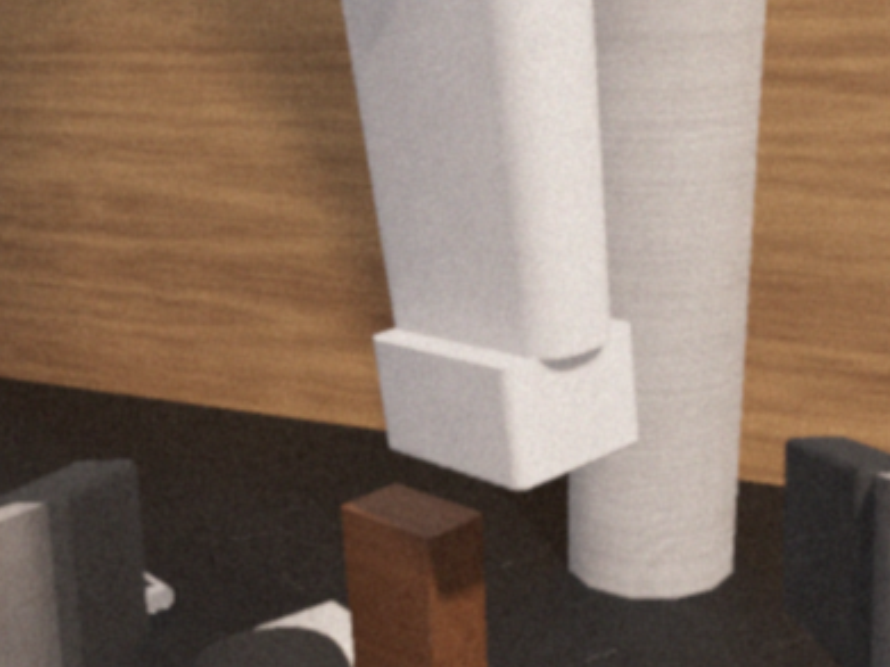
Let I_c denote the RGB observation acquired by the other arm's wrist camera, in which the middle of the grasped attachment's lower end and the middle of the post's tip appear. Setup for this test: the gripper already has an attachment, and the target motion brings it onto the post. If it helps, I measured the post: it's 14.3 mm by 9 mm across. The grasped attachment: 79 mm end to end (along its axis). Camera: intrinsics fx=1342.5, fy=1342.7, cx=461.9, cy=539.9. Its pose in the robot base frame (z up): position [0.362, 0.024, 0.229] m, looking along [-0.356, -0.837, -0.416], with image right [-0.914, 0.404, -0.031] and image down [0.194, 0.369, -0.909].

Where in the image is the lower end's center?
[511, 444]
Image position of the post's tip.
[411, 510]
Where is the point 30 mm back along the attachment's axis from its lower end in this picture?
[476, 142]
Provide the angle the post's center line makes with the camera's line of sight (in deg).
66.8°
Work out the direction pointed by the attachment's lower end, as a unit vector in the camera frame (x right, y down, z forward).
[0.12, 0.91, 0.40]
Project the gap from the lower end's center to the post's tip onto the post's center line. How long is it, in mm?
11.7 mm
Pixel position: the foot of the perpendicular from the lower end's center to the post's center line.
[406, 412]
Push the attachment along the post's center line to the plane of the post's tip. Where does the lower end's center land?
[512, 548]
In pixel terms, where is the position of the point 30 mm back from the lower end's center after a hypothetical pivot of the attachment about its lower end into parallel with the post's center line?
[505, 140]
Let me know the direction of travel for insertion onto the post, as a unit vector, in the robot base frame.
[0.00, 0.00, -1.00]
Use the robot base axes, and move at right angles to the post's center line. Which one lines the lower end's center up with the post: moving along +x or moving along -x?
+x
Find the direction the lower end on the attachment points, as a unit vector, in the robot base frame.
[-0.08, 0.05, -1.00]
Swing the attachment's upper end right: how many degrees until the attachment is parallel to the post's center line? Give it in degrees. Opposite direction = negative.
+5.1
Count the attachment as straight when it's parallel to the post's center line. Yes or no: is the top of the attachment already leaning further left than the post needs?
yes
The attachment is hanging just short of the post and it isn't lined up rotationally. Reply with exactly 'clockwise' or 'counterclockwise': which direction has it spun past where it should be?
clockwise
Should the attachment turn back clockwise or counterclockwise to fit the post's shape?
counterclockwise
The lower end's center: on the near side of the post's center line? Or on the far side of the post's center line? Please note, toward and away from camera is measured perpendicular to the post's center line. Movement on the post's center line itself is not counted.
near side
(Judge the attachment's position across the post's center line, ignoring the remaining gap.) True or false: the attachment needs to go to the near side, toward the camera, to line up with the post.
False
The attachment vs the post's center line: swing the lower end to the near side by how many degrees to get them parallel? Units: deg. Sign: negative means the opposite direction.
-0.8
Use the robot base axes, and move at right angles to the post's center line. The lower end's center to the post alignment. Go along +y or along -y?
-y
